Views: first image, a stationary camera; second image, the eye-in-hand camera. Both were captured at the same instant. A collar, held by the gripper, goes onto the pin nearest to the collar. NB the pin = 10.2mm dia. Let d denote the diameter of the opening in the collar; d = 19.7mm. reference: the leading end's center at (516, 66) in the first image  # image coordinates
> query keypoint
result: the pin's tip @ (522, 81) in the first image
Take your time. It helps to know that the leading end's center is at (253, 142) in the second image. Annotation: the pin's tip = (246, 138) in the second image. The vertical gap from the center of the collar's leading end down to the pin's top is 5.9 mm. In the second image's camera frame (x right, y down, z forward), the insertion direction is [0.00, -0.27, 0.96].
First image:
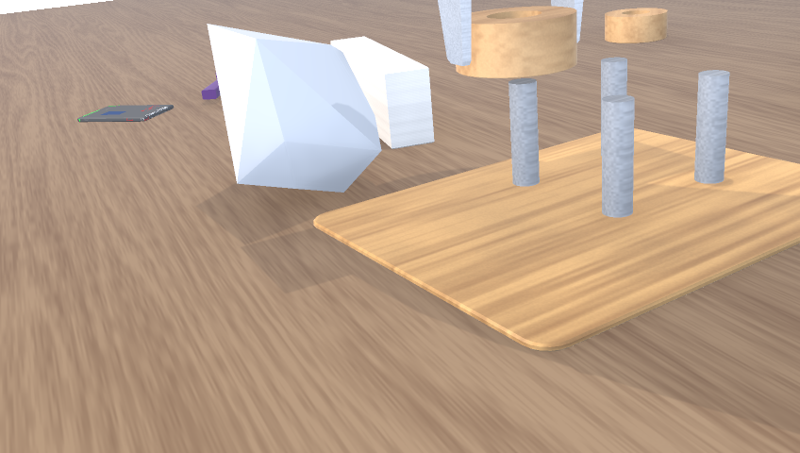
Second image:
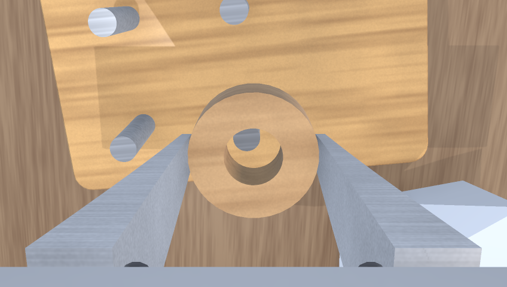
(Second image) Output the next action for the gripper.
It's lined up and straight, so slide it straight on.
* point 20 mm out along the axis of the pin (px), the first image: (520, 25)
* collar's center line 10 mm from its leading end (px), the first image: (515, 38)
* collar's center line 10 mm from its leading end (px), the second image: (253, 150)
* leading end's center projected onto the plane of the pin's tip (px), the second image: (253, 138)
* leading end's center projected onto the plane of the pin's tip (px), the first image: (516, 82)
